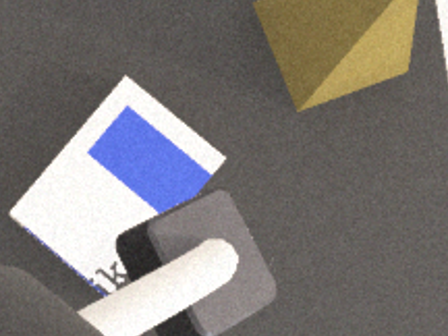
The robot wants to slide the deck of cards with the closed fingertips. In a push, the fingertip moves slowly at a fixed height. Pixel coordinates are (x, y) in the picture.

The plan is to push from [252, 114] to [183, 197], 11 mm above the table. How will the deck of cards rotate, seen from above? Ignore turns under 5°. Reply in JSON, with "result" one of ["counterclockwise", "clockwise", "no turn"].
{"result": "clockwise"}
